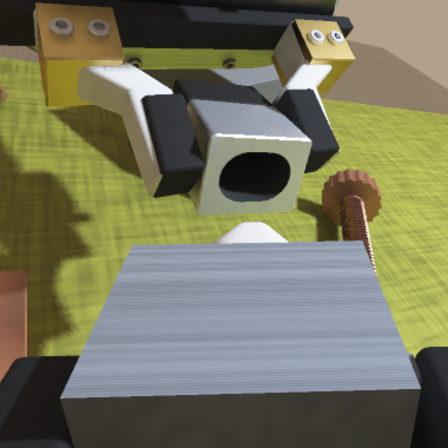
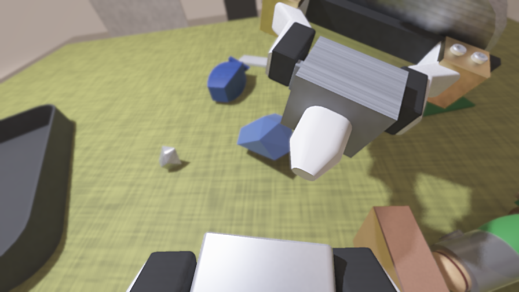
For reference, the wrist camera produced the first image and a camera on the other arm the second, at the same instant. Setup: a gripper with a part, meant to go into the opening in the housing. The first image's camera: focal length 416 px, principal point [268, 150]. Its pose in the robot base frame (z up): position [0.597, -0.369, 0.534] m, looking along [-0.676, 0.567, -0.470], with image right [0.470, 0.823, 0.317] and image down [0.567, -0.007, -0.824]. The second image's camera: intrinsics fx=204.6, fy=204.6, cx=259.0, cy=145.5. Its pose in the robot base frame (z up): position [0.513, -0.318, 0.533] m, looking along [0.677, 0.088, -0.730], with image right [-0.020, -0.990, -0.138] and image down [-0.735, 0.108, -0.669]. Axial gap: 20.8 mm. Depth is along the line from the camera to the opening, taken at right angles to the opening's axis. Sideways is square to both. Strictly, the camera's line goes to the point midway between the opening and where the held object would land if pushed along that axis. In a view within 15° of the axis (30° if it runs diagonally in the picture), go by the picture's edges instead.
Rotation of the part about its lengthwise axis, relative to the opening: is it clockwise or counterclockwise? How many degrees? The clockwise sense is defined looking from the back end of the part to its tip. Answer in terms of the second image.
13 deg counterclockwise
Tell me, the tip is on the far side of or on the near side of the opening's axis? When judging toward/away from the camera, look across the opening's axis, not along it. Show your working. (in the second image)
The second image: tip at [303, 174], opening at [268, 246]
The first image: tip at [252, 233], opening at [255, 177]
Let g be the gap along the axis, d the offset away from the second image's camera, and s the offset to the right in the second image
s ≈ 8.6 mm
In the second image it looks 20.6 mm out along the axis: 0.99 g - 0.13 d + 0.01 s = 20.6
In the first image it looks -7.1 mm across the axis (right is positive): -0.67 d - 0.74 s = -7.1
Solving: g = 20.9 mm, d = 1.1 mm
So: far side
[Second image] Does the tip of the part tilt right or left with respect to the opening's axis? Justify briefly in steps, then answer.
Tip at [303, 174]
30 mm back along its center line: [333, 107]
If it were straight, that would be at [303, 103]
The difference has a component of 30.1 px right
At about 2.74 px/mm, that's 30.1 / 2.74 = 11.0 mm
Its back end leans asin(11.0 / 30) = 22° that way, so its tip points left
So: left
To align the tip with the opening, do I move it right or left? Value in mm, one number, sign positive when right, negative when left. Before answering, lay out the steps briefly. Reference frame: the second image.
Tip at [303, 174], opening at [268, 246]
Gap along the axis ≈ 20.8 mm
Pushed straight in, it lands at [303, 250]
Its miss has a component of 35.2 px right
Scale that way ≈ 4.08 px/mm
Offset = 35.2 / 4.08 = 8.6 mm
So: -8.6
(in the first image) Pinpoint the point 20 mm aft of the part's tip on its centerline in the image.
[250, 307]
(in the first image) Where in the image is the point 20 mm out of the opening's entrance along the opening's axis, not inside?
[289, 225]
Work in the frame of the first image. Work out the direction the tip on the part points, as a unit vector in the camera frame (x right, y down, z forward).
[-0.02, -0.38, 0.92]
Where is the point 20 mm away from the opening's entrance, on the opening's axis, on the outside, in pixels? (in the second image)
[274, 173]
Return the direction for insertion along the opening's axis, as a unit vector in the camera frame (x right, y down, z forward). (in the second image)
[-0.11, 0.83, -0.55]
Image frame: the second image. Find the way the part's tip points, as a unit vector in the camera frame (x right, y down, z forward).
[-0.47, 0.77, -0.44]
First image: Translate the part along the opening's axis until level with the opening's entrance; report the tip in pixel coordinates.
[222, 181]
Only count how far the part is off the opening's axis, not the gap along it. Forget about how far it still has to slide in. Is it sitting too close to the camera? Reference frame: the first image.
Yes
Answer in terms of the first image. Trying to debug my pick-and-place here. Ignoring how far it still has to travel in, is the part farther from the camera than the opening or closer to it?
Closer
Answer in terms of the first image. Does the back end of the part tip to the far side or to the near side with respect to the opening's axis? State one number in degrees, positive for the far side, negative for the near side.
-15
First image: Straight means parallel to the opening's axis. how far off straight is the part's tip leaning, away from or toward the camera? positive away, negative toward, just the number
+15°
